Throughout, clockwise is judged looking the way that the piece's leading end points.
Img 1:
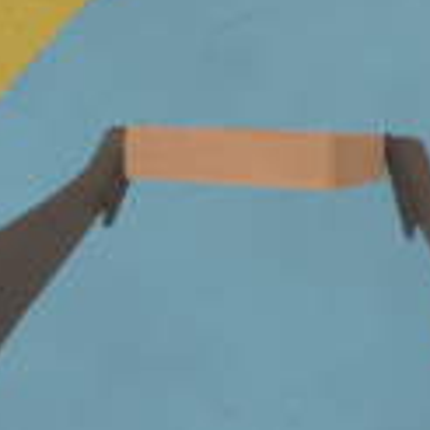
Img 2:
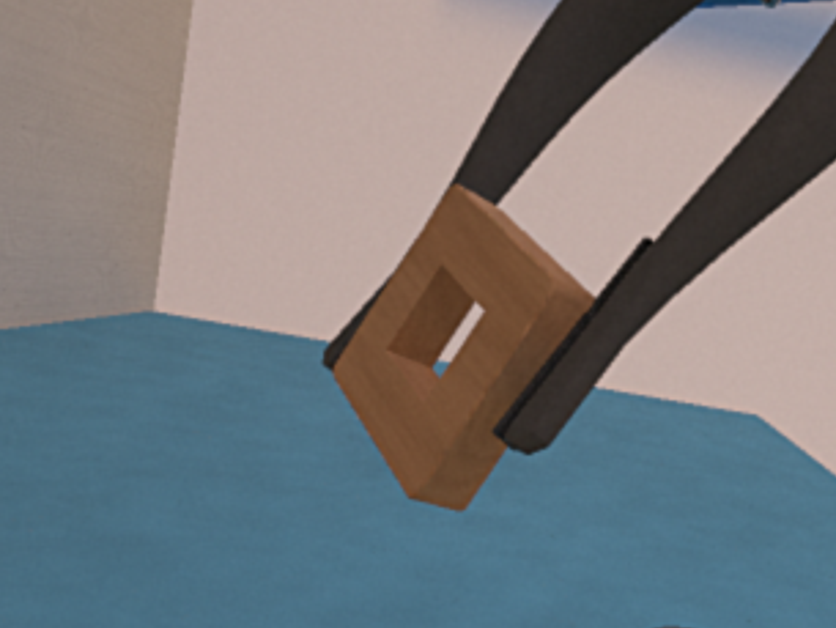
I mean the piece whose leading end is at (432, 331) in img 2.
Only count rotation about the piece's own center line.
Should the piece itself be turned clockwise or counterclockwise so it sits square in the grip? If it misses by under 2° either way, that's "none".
clockwise

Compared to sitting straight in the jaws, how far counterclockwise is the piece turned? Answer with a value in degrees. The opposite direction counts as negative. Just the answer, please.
19
